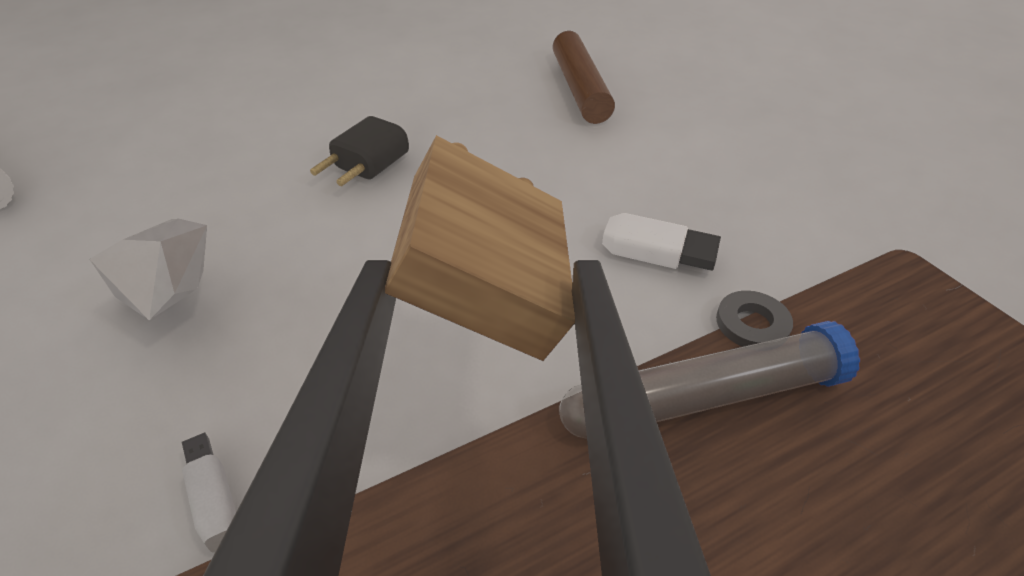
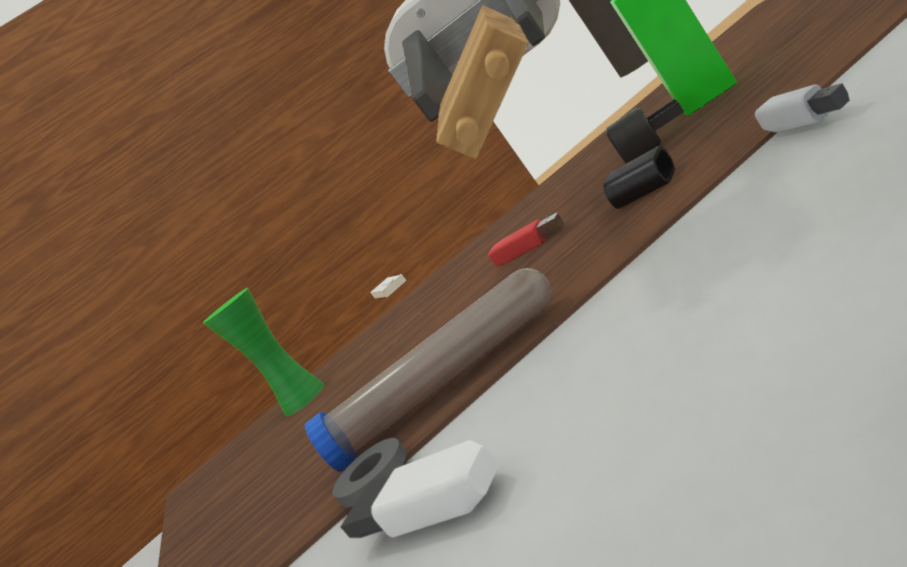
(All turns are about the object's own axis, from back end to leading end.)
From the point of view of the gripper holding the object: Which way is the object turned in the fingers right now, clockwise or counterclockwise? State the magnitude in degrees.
Clockwise, 30.1°

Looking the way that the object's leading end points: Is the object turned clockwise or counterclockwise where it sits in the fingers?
Clockwise

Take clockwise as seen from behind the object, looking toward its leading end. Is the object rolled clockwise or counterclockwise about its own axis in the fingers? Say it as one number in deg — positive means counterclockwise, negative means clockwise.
-30.1

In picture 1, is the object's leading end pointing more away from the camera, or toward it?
Away

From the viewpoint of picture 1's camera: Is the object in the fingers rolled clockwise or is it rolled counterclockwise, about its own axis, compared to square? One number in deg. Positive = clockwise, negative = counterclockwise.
+30.1
